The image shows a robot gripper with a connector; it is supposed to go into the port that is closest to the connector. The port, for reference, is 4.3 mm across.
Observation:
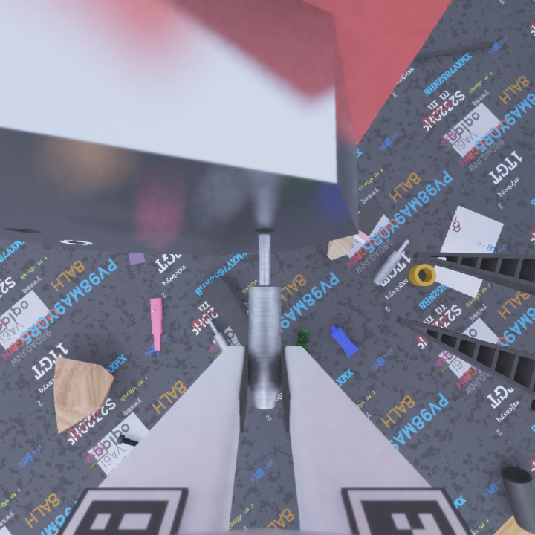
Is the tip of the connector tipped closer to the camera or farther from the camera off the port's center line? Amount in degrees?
0°
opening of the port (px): (264, 230)
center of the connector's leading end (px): (264, 233)
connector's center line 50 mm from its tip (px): (264, 384)
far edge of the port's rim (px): (264, 231)
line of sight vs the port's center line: 79°
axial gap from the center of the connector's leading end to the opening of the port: 1.2 mm
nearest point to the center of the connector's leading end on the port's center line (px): (264, 233)
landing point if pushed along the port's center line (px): (264, 230)
